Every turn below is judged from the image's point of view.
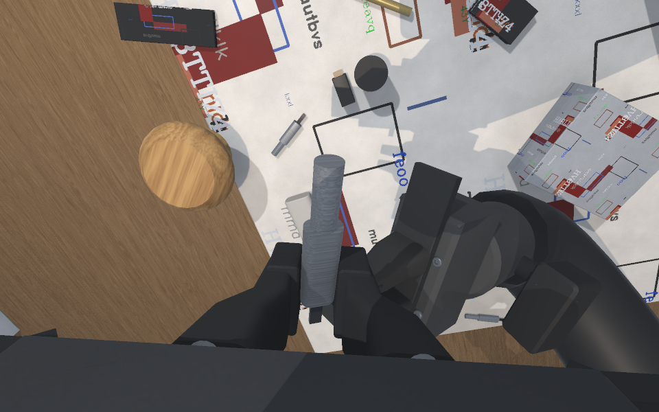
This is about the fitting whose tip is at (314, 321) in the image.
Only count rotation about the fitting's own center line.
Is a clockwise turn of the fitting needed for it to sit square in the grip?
Yes
